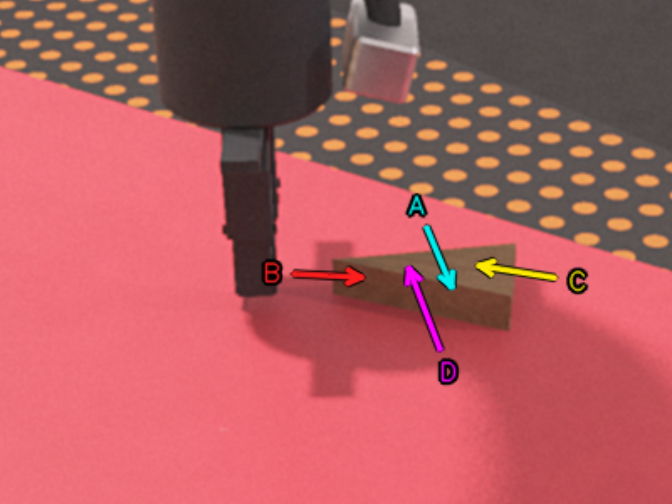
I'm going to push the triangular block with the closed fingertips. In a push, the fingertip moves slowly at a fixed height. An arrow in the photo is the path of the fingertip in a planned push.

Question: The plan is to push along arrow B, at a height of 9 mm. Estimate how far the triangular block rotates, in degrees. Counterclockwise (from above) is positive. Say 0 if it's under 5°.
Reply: 0

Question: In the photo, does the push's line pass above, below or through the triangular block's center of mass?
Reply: Through it

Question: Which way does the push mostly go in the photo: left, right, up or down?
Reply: right
